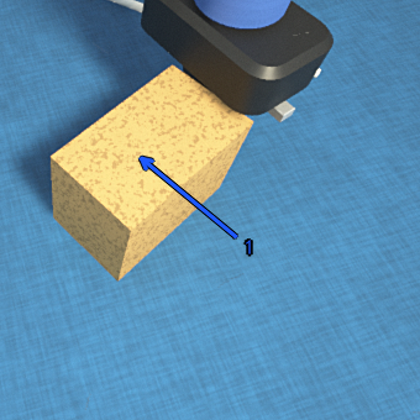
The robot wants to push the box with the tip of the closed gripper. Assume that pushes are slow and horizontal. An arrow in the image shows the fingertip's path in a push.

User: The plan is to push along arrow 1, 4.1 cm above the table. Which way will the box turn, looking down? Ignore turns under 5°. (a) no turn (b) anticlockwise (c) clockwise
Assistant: a
